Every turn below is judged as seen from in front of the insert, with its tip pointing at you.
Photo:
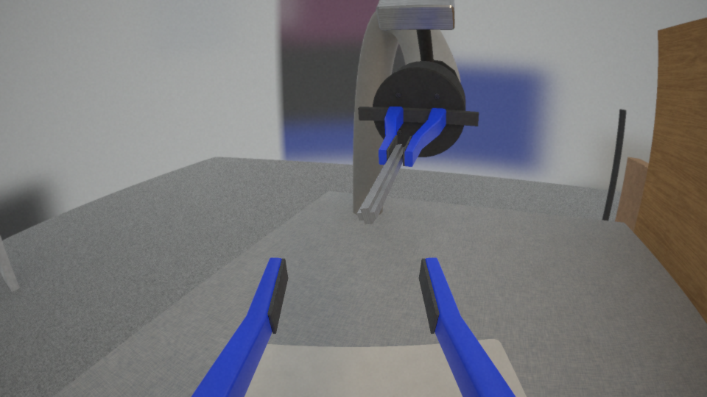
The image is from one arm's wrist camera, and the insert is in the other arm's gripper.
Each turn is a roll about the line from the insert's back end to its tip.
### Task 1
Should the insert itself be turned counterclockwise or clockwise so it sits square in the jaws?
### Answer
Clockwise
